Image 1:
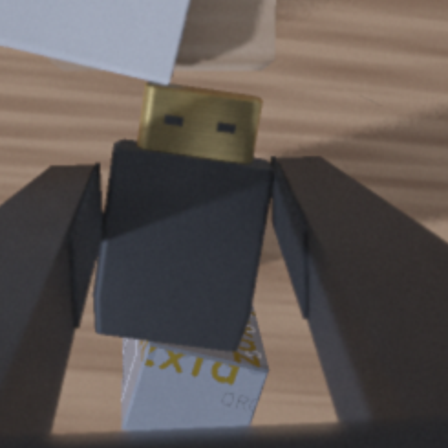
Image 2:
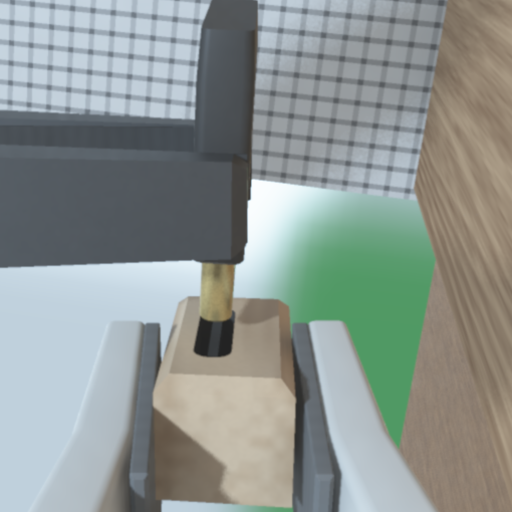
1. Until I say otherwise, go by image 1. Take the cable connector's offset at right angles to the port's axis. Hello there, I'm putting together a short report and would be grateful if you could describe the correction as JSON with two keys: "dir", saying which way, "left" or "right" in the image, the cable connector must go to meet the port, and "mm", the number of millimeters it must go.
{"dir": "left", "mm": 5.8}
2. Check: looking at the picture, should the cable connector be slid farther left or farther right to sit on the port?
Farther left
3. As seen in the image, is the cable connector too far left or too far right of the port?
Too far right
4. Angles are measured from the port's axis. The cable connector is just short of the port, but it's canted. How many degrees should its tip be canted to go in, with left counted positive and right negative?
+8.4°
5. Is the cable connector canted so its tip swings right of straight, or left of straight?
Right
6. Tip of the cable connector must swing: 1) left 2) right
1
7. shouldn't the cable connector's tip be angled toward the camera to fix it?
no
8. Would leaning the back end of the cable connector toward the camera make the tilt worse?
No
